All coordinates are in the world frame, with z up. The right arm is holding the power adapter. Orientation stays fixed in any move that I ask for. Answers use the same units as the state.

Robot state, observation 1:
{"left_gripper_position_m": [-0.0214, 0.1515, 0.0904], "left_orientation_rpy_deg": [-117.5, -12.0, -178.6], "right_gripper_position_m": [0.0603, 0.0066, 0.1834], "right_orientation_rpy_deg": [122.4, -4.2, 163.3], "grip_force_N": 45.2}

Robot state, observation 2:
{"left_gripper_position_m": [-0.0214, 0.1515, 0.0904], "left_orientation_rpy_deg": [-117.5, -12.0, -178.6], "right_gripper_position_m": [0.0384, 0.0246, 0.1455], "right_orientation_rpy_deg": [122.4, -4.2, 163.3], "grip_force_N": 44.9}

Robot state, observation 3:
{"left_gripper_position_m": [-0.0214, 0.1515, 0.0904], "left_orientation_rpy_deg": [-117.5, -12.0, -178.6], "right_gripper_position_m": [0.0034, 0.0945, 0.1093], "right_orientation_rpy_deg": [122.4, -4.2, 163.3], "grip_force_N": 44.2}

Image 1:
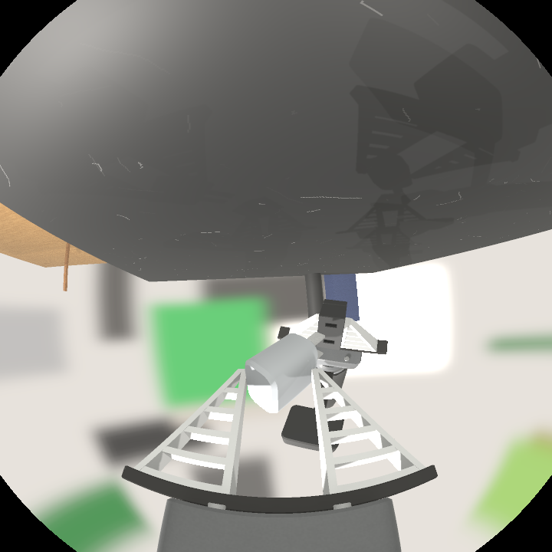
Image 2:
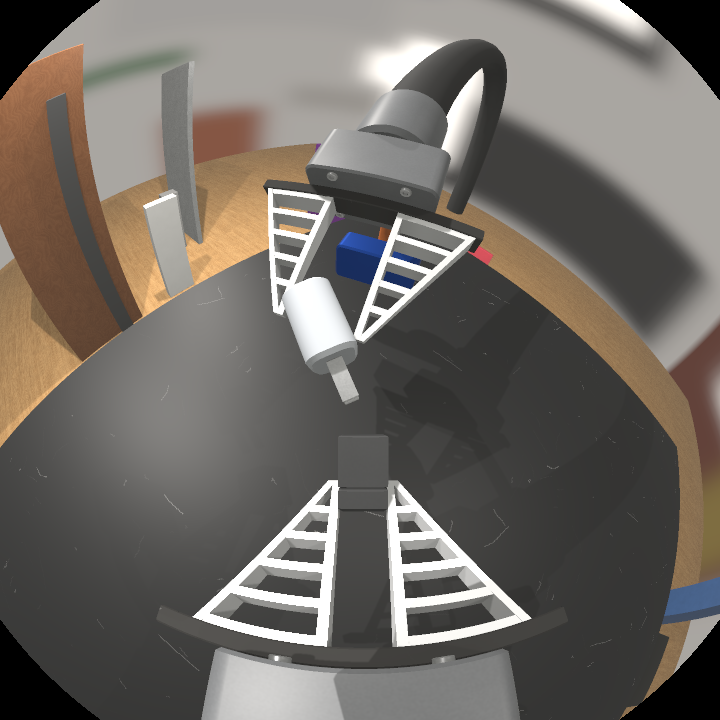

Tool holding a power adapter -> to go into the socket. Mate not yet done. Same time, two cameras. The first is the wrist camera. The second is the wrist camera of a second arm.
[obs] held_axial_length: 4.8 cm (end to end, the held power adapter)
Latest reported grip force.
44.2 N

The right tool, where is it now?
[0.0034, 0.0945, 0.1093]

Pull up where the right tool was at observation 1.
[0.0603, 0.0066, 0.1834]
